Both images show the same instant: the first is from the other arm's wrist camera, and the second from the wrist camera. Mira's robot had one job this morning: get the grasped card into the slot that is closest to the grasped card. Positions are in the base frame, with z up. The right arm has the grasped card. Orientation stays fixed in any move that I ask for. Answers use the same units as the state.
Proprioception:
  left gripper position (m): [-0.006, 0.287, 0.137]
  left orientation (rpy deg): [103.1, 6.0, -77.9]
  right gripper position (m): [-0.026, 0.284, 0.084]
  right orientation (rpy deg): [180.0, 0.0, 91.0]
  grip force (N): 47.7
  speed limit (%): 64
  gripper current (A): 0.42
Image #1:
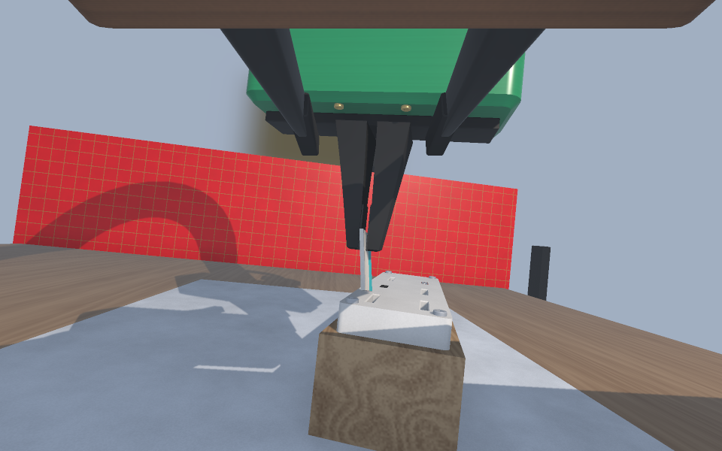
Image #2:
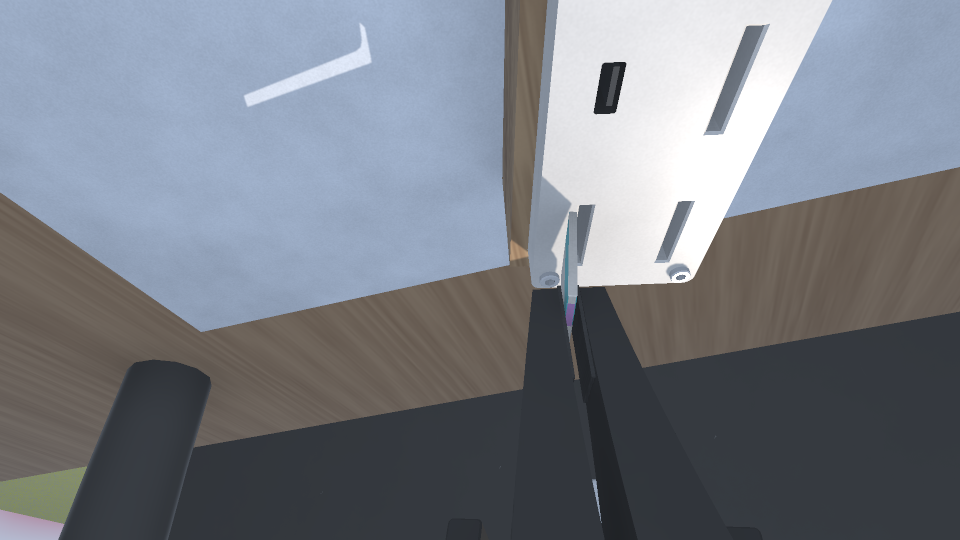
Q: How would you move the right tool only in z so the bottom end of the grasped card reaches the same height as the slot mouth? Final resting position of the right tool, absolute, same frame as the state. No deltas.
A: [-0.026, 0.284, 0.081]
